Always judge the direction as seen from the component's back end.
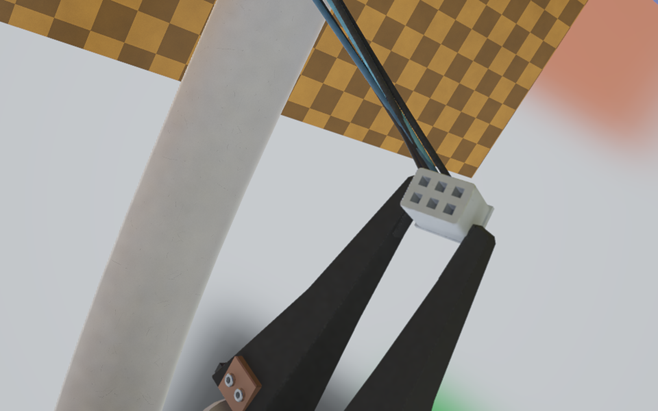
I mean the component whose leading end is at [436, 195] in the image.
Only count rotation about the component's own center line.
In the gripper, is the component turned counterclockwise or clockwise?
clockwise
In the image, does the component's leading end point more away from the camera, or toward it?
toward
